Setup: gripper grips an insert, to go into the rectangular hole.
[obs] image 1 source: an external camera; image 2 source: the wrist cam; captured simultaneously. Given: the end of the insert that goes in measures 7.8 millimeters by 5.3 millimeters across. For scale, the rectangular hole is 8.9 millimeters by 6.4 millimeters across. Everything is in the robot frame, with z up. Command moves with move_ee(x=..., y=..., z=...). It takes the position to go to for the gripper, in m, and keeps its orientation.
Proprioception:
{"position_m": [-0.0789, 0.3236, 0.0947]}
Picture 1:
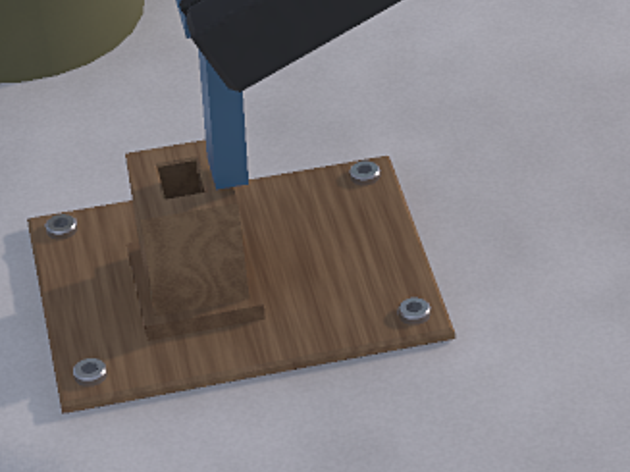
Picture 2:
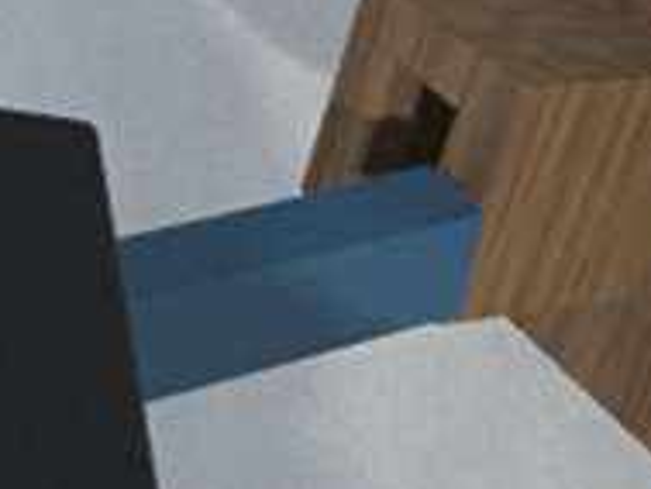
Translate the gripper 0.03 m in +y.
move_ee(x=-0.0789, y=0.3536, z=0.0947)
